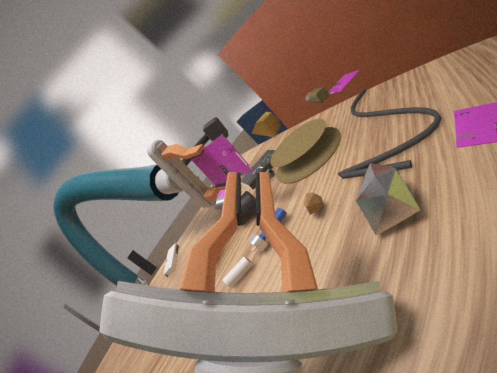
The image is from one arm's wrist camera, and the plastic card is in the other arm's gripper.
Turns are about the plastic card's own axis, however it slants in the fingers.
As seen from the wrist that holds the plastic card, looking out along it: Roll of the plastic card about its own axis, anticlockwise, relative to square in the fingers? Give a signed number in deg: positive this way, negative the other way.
7

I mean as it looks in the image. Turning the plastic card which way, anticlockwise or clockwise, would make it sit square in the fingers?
anticlockwise

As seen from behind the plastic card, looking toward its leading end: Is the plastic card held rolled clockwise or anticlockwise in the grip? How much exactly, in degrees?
anticlockwise, 7°

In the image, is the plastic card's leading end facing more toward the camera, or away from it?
toward

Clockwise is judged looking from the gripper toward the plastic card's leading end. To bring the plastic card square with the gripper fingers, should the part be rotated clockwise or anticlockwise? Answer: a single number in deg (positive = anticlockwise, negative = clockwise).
-7
